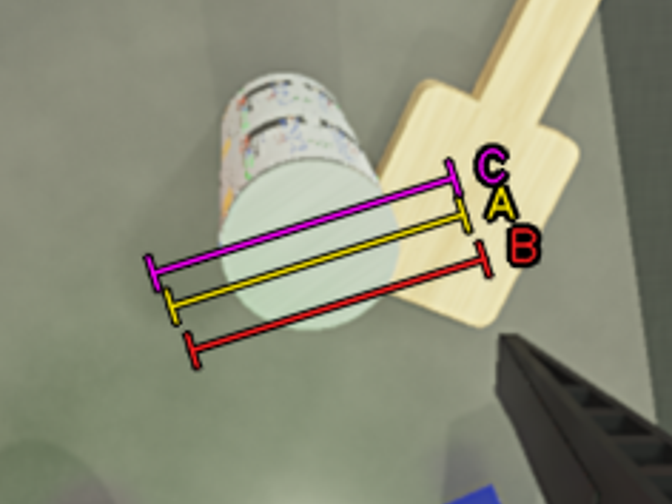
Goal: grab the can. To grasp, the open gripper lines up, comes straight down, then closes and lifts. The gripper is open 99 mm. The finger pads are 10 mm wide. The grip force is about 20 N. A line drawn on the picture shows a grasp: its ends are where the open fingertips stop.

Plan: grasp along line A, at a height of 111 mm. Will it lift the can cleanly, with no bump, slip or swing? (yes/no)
yes
